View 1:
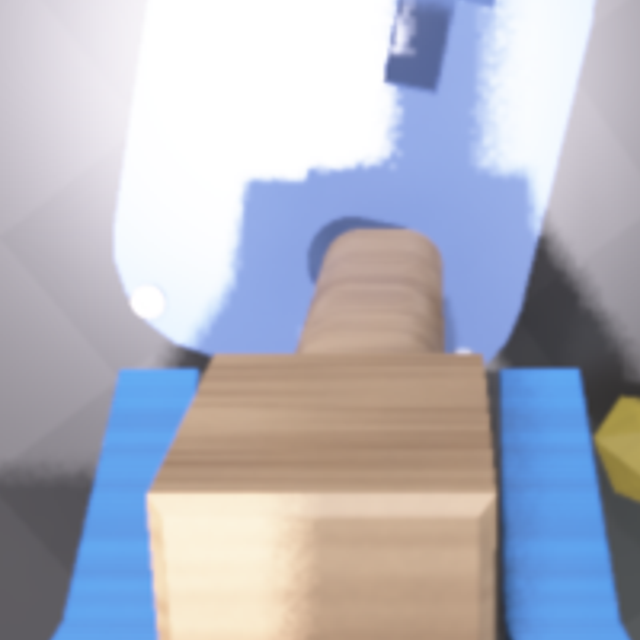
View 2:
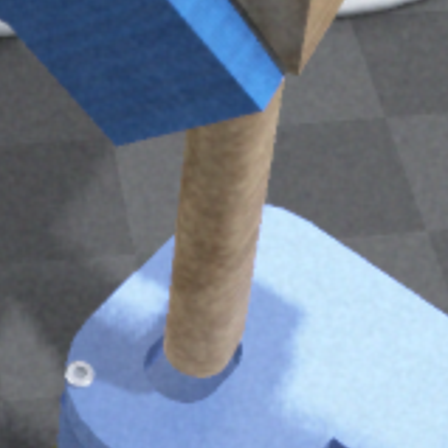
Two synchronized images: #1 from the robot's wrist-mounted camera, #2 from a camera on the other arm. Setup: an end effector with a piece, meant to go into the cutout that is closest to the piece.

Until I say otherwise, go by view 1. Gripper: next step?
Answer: Swing the piece's back end 3° to the right and 2° toward the top of the picture, pivoting on its leading end. Roll it 13° clockwise, as seen from its back end. Shift the piece 1.5 mm to the left and 1.5 mm toward the bottom of the picture. Then guide it straight in.
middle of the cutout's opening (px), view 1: [371, 265]
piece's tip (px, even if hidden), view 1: [384, 266]
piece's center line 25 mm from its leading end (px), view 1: [375, 323]
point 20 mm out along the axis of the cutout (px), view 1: [371, 300]
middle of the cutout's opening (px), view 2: [193, 357]
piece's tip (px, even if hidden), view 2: [203, 338]
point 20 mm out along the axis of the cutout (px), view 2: [206, 280]
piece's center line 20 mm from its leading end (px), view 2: [215, 251]
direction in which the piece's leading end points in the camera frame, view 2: [0.02, 0.77, 0.64]
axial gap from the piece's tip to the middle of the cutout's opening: 8.3 mm
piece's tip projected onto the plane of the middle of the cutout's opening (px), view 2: [198, 369]
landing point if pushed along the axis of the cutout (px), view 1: [383, 253]
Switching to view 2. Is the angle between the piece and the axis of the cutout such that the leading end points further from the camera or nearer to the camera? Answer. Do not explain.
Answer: nearer
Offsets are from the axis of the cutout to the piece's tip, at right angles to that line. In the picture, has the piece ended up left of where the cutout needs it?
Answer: No
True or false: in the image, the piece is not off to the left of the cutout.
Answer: True
